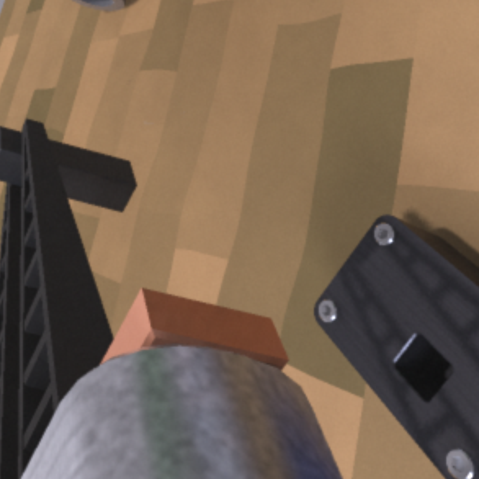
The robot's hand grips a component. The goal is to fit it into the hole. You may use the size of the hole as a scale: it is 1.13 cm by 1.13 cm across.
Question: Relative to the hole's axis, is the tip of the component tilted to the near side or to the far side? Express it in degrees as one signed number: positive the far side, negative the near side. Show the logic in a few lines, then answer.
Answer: If it were straight, the component would be seen about 56° from end-on
It's seen about 67° from end-on
Its back end leans 67 - 56 = 11° to the far side, so its tip points to the near side
Final answer: -11
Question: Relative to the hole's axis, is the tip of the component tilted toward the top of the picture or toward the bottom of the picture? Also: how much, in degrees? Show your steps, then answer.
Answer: Tip at [126, 186]
30 mm back along its center line: [19, 158]
If it were straight, that would be at [31, 148]
The difference has a component of 12.4 px toward the bottom of the picture
At about 3.99 px/mm, that's 12.4 / 3.99 = 3.1 mm
Its back end leans asin(3.1 / 30) = 6° that way, so its tip points toward the top of the picture
Final answer: up, 6 degrees
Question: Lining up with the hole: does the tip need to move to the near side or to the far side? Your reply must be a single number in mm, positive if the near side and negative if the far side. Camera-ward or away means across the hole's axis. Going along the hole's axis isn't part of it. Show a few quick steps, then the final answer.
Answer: Tip at [126, 186], hole at [422, 366]
Gap along the axis ≈ 75.8 mm
Pushed straight in, it lands at [332, 268]
Its miss has a component of 107.9 px to the far side
Scale that way ≈ 3.51 px/mm
Offset = 107.9 / 3.51 = 30.7 mm
Final answer: 30.7
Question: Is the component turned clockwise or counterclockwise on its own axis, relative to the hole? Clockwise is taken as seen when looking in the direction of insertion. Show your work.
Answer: Across its tip, its midline runs from [119, 200] to [134, 172]
Matched to the hole, that would run from [120, 202] to [133, 170]
So it's rolled about 10° clockwise
Final answer: clockwise
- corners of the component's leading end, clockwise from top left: [130, 160], [137, 185], [122, 213], [116, 187]
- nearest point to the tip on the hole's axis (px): [184, 281]
